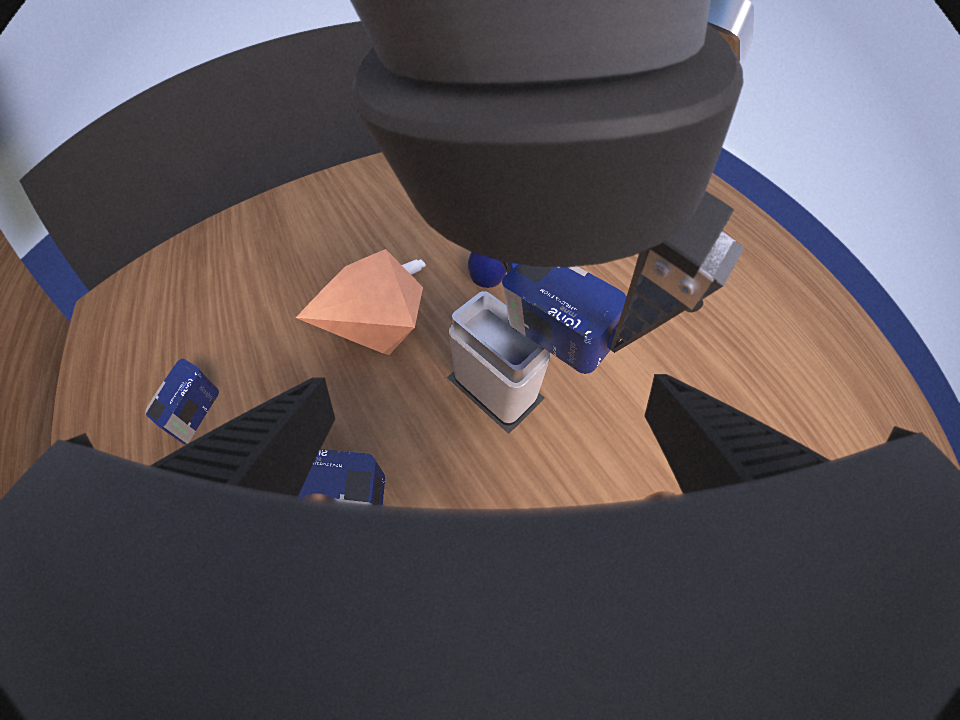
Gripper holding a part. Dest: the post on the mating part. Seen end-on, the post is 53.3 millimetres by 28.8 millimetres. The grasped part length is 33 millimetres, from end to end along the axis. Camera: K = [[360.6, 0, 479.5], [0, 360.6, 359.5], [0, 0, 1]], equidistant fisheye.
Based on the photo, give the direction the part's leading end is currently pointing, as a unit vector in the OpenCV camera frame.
[0.17, 0.50, 0.85]
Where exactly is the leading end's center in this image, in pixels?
(562, 328)
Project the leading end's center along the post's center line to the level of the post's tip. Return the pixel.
(561, 333)
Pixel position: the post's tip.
(500, 327)
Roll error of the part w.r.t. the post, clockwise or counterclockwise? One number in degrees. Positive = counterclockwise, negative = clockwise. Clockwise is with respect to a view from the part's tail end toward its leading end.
1
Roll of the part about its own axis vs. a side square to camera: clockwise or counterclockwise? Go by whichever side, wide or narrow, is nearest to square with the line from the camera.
Clockwise
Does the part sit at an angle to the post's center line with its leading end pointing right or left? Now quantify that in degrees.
9° right
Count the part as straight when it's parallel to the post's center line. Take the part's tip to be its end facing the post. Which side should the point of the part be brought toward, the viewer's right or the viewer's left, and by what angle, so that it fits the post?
The viewer's left, 9°
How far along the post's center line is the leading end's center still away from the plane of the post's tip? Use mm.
5 mm
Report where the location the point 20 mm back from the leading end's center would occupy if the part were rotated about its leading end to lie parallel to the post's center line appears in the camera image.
(569, 306)
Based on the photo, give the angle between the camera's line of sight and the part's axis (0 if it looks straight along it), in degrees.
35
